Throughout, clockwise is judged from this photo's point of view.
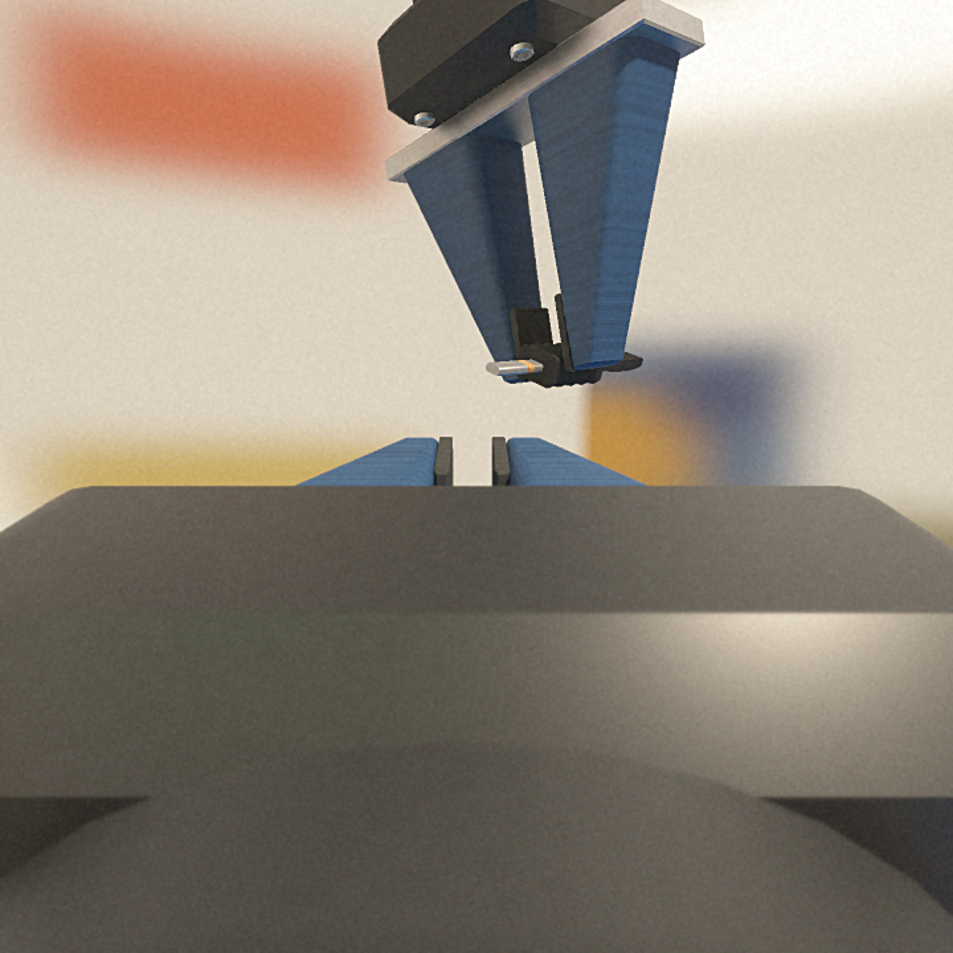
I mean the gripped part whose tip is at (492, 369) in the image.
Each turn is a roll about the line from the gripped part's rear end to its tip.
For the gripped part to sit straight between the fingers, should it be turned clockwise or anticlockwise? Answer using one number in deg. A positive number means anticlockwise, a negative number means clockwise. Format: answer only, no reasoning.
+27
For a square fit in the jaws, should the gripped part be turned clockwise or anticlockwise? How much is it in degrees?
Anticlockwise, 27°
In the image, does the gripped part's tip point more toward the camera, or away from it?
Toward
